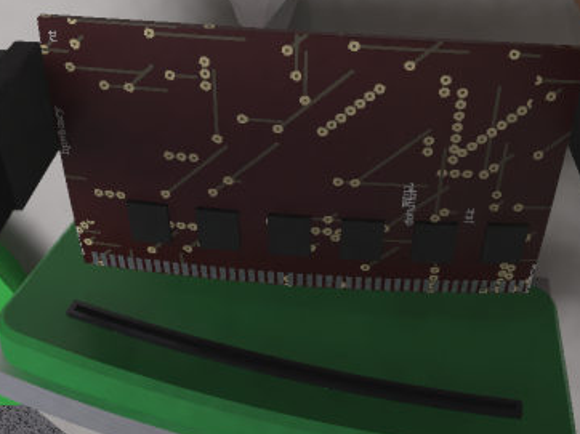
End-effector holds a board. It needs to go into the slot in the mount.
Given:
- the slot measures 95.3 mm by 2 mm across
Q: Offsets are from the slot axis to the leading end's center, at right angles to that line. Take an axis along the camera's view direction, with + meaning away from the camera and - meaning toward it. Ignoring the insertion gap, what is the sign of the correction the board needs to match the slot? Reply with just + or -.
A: -
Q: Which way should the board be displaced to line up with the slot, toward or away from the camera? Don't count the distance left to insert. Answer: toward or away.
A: toward
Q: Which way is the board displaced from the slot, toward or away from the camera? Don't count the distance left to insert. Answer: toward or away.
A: away
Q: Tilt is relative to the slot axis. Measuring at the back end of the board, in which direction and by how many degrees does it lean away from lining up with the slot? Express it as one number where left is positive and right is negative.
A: +6.2°
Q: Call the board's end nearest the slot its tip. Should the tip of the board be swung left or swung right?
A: It should be swung left.
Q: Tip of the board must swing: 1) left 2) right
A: 1
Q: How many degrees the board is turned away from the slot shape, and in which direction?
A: 6.7° counterclockwise
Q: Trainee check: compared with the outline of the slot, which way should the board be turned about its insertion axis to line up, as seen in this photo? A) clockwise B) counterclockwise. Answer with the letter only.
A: A
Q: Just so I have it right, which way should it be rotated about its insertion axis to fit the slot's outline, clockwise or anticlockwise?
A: Clockwise
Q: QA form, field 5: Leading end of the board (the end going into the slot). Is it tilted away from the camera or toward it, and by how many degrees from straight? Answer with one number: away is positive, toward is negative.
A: 6.0°
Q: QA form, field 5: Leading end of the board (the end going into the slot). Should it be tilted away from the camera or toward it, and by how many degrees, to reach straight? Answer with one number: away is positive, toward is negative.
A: -6.0°
